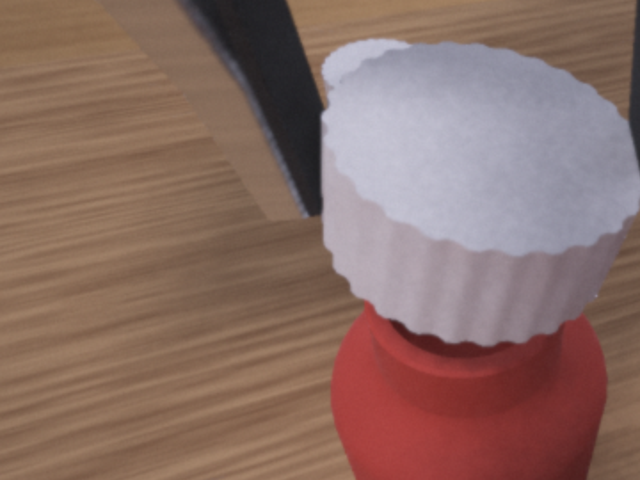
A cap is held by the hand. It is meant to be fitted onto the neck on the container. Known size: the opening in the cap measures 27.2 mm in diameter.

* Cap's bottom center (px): (472, 225)
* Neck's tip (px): (467, 287)
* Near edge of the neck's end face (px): (470, 371)
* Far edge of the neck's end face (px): (464, 219)
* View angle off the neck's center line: 39.2 deg
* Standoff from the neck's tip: 11 mm
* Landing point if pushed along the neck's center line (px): (474, 287)
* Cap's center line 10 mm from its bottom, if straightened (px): (469, 157)

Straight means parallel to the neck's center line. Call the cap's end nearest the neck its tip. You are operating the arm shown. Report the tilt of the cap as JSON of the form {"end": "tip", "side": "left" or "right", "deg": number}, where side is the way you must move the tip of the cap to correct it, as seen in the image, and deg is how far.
{"end": "tip", "side": "right", "deg": 10.9}

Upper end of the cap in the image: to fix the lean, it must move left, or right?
left

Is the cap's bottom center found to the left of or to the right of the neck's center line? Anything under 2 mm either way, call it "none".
none

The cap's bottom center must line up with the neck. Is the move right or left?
Left
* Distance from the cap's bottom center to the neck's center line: 1 mm
